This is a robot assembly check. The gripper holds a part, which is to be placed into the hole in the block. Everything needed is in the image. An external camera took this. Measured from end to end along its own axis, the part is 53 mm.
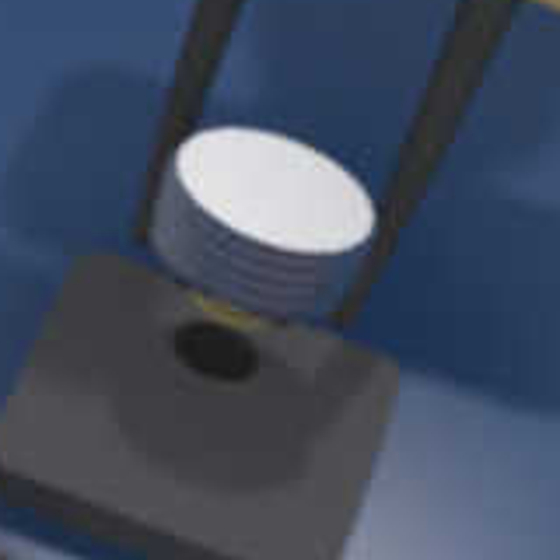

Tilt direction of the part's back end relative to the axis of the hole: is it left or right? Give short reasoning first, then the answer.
Tip at (230, 303)
50 mm back along its center line: (272, 195)
If it were straight, that would be at (254, 177)
The difference has a component of 21.0 px right
At about 5.18 px/mm, that's 21.0 / 5.18 = 4.1 mm
Its back end leans asin(4.1 / 50) = 5° that way, so its tip points left
Answer: right

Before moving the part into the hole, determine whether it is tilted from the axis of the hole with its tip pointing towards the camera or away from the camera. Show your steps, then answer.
If it were straight, the part would be seen about 29° from end-on
It's seen about 26° from end-on
Its back end leans 29 - 26 = 3° towards the camera, so its tip points away from the camera
Answer: away

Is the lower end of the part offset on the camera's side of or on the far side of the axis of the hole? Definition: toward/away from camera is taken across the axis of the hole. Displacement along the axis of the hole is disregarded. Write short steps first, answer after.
Tip at (230, 303), hole at (216, 350)
Gap along the axis ≈ 11.4 mm
Pushed straight in, it lands at (225, 328)
Its miss has a component of 23.4 px away from the camera
Scale that way ≈ 4.14 px/mm
Offset = 23.4 / 4.14 = 5.7 mm
Answer: far side
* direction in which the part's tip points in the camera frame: [-0.10, 0.55, 0.83]
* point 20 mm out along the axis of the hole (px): (224, 305)
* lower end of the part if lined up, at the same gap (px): (220, 325)
